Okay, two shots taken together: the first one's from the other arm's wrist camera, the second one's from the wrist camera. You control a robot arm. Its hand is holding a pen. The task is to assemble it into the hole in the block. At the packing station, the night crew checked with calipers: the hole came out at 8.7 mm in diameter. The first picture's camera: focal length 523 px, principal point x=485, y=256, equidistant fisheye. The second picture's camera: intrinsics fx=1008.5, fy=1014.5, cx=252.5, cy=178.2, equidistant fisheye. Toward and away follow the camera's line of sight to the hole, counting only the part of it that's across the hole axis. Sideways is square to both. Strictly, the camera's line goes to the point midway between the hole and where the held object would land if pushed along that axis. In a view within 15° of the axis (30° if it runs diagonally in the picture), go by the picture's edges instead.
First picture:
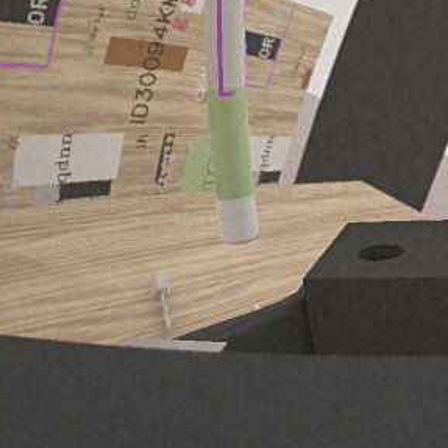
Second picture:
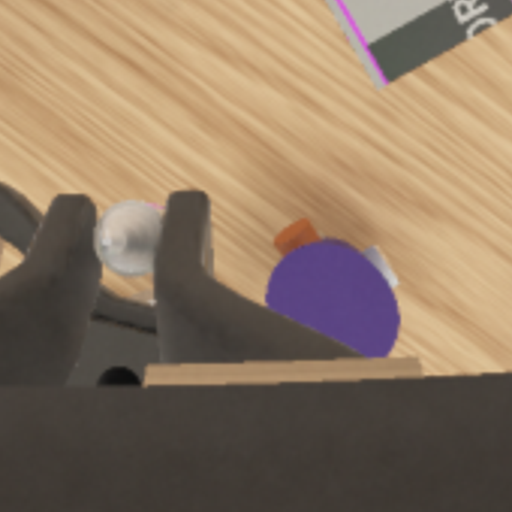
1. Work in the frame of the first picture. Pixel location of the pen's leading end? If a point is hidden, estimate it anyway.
x=240, y=240

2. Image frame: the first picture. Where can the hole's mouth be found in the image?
x=380, y=252

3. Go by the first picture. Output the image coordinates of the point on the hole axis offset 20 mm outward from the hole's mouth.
x=371, y=145

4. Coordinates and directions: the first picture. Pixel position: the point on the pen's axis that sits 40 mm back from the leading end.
x=225, y=46

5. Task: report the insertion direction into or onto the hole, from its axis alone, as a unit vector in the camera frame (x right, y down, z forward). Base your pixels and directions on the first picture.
[0.02, 0.93, 0.36]

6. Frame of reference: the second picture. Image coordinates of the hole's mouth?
x=119, y=388

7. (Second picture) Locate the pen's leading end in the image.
x=187, y=232

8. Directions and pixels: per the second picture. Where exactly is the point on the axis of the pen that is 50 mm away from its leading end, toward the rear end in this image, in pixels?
x=160, y=235

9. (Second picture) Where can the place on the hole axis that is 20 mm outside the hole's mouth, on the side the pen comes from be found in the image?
x=101, y=403

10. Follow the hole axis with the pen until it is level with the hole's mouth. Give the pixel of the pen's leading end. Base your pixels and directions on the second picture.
x=187, y=233

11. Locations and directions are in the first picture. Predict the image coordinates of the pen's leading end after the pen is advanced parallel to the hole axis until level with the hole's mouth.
x=241, y=245

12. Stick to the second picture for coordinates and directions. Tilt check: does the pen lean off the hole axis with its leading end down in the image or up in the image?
Up

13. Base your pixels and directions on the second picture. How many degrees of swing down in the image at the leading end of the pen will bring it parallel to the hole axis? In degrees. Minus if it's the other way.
2

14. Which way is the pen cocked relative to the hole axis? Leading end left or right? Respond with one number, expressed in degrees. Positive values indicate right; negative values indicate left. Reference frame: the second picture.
-1

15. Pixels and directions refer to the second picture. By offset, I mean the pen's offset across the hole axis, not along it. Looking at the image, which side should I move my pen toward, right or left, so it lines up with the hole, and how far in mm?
Left, 13.1 mm

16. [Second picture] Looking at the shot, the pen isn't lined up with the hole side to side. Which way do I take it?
Left

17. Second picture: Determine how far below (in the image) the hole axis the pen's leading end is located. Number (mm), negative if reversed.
-29.4

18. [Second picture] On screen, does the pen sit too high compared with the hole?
Yes
